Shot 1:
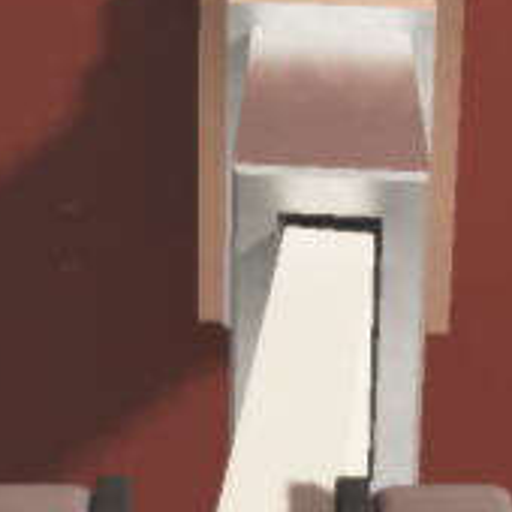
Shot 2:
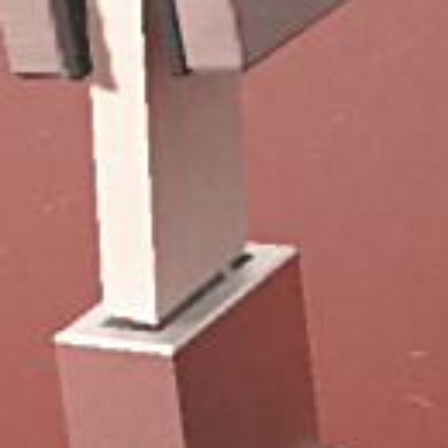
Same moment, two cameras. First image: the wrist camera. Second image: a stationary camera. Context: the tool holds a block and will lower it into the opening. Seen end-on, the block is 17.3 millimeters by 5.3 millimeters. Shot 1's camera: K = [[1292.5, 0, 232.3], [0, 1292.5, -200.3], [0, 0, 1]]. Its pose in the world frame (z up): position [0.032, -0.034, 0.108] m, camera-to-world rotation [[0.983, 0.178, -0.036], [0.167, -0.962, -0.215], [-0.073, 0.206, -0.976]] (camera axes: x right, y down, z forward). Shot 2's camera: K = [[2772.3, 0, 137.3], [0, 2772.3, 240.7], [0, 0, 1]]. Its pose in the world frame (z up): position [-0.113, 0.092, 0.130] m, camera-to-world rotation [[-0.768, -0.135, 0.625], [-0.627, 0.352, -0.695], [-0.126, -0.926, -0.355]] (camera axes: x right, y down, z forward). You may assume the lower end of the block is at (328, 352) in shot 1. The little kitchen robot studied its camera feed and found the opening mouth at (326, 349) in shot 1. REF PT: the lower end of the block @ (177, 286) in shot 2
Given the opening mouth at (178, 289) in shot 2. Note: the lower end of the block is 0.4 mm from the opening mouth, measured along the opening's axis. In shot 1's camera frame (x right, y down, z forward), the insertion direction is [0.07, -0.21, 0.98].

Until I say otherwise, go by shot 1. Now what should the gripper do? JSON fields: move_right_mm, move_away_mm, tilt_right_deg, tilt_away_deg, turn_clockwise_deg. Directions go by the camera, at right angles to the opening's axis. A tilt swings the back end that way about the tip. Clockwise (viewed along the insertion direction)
{"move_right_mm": -0.1, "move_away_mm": 0.0, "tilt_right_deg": 5, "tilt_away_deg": 0, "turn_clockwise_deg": 1}
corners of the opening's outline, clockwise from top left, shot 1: (277, 211), (383, 216), (373, 481), (272, 475)
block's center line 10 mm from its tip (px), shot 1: (311, 465)
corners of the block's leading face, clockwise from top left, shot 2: (113, 317), (199, 249), (238, 256), (153, 325)
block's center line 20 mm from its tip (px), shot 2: (167, 79)
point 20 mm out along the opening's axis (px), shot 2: (151, 81)
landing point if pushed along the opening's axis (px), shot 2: (177, 289)
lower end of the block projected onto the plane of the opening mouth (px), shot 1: (328, 349)
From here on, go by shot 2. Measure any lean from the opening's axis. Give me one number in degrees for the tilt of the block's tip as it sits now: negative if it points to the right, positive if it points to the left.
+4°
